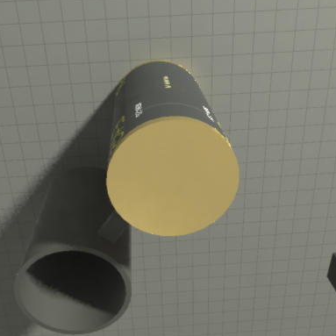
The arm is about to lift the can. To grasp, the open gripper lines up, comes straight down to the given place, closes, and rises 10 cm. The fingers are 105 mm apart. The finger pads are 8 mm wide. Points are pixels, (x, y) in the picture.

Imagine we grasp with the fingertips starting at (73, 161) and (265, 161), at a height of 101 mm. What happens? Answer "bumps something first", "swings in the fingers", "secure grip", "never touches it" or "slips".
secure grip
